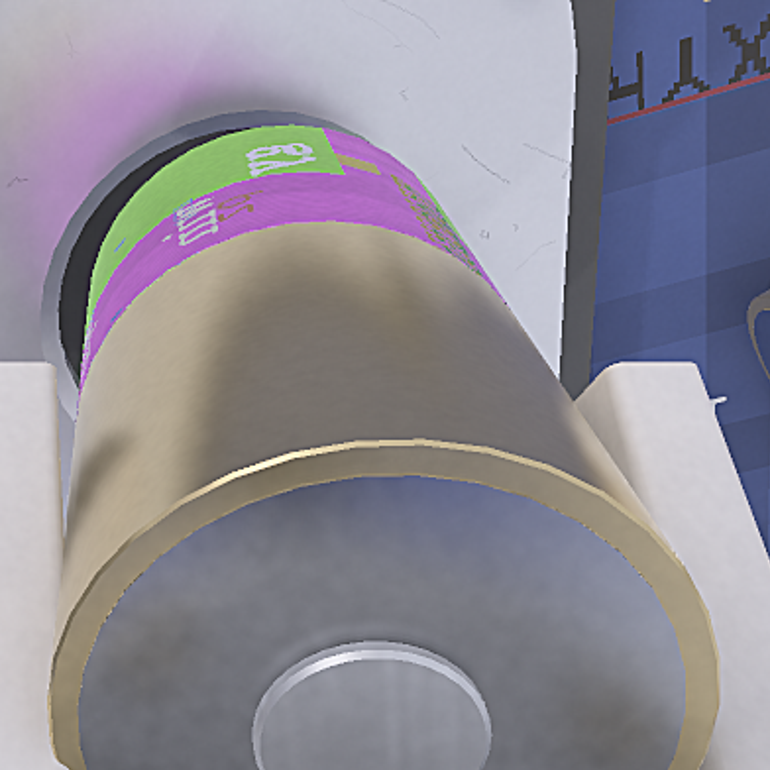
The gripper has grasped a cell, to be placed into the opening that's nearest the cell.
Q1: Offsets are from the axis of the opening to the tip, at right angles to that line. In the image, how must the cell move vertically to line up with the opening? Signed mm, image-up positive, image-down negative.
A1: -4 mm
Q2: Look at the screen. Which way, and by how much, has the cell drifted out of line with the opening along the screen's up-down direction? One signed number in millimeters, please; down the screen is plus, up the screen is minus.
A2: -4 mm
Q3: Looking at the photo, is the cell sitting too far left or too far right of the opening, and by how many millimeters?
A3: Too far right, 1 mm
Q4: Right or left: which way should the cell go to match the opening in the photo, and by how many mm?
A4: Left, 1 mm
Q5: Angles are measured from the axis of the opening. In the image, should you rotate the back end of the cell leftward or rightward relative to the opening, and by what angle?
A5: Rightward, 8.6°
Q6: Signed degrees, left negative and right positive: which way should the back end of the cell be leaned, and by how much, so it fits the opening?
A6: +8.6°
